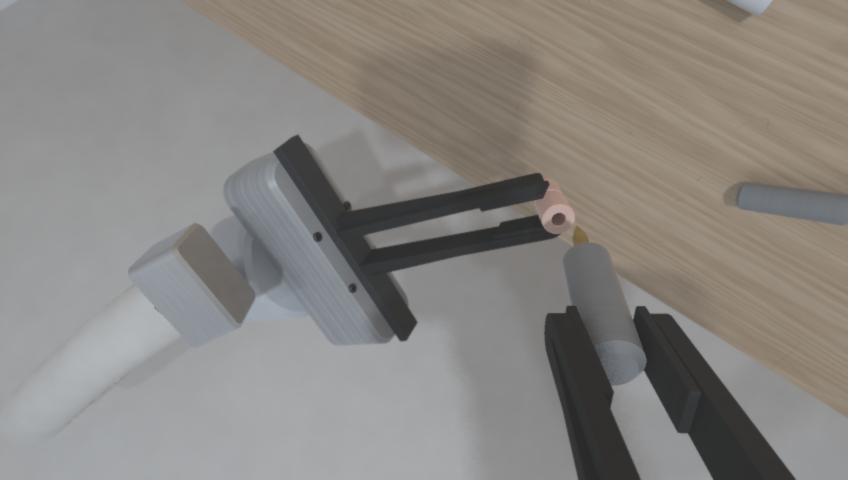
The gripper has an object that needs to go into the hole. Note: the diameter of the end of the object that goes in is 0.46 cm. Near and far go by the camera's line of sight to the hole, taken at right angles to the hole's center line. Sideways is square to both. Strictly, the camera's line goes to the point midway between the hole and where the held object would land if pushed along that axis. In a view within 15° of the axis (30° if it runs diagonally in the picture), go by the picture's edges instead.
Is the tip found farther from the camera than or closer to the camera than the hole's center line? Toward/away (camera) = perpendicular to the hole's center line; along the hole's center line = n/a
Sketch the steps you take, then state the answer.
Tip at (576, 226), hole at (558, 219)
Gap along the axis ≈ 28.0 mm
Pushed straight in, it lands at (557, 193)
Its miss has a component of 23.4 px closer to the camera
Scale that way ≈ 2.42 px/mm
Offset = 23.4 / 2.42 = 9.7 mm
So: closer
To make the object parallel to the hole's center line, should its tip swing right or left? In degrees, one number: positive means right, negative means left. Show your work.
Tip at (576, 226)
50 mm back along its center line: (605, 331)
If it were straight, that would be at (631, 319)
The difference has a component of 29.0 px left
At about 4.45 px/mm, that's 29.0 / 4.45 = 6.5 mm
Its rear end leans asin(6.5 / 50) = 7° that way, so its tip points right
So: -7
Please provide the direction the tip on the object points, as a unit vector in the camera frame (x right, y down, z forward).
[0.12, -0.52, 0.85]
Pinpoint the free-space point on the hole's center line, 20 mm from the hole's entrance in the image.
(571, 244)
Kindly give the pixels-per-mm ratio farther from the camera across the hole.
2.4
